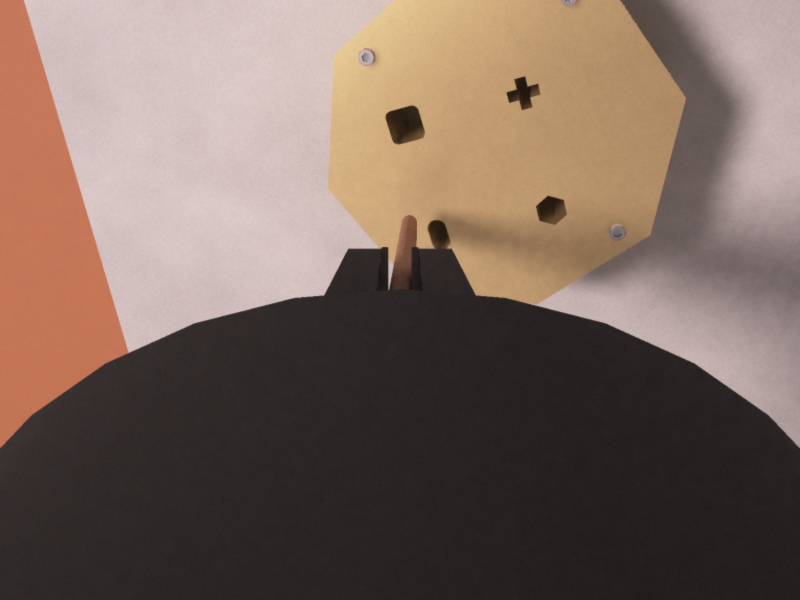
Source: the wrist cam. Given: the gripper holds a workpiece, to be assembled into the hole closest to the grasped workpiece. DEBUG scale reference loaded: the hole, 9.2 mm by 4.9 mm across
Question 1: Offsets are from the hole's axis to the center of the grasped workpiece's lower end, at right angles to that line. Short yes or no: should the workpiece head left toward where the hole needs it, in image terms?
No
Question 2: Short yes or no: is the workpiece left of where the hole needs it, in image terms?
Yes
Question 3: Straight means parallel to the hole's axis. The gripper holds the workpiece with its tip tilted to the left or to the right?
The tip is tilted to the left.
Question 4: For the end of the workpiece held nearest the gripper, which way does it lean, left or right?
right
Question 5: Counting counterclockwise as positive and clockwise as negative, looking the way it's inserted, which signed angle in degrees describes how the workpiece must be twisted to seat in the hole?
16.5°
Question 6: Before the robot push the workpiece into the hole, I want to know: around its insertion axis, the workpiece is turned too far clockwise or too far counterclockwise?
Too far clockwise
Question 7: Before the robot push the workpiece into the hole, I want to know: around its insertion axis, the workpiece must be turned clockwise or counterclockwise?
Counterclockwise
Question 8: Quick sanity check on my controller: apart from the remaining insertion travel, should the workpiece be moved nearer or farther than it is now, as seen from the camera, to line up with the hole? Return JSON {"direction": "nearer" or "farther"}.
{"direction": "farther"}
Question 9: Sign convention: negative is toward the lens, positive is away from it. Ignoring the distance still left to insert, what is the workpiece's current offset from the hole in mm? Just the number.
-3.9
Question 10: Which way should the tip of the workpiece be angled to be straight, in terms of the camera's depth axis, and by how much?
Toward the camera, 11.6°
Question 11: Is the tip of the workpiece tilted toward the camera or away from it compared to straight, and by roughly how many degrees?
Away from the camera, 11.6°
